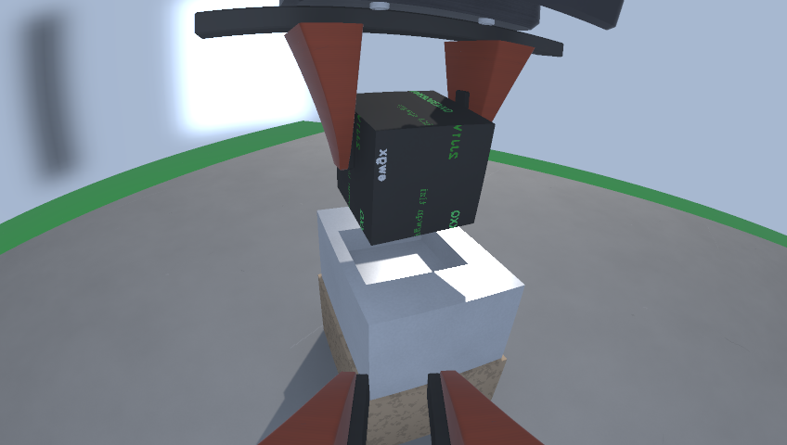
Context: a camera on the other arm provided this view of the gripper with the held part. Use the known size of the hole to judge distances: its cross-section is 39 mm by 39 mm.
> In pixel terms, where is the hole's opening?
(399, 246)
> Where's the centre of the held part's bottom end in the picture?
(402, 204)
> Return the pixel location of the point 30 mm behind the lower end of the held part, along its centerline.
(409, 125)
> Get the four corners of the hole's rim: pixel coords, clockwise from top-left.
(338, 231), (423, 219), (468, 264), (365, 284)
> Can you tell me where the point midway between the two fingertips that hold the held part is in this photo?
(406, 161)
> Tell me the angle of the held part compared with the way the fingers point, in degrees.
10°
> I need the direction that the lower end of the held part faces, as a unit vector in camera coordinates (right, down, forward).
[-0.07, 0.81, 0.58]
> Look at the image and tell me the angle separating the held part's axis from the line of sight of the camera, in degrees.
58°
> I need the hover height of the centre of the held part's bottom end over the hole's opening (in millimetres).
17.8 mm
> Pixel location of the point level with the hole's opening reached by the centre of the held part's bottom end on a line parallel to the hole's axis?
(399, 246)
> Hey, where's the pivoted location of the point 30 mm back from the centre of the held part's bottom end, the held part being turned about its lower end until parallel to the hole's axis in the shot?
(406, 122)
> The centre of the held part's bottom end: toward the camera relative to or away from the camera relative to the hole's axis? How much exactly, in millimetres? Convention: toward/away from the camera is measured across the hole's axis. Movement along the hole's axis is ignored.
Away, 0.3 mm
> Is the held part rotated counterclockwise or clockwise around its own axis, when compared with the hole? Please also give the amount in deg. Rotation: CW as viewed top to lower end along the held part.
Counterclockwise, 3°
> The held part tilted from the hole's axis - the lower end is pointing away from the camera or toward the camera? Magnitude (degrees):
Away, 9°
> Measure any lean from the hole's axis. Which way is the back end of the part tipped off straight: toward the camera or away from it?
The back end is tipped toward the camera.
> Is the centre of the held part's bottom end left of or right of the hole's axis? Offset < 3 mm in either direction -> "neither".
neither
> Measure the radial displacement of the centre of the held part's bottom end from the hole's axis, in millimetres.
0.4 mm
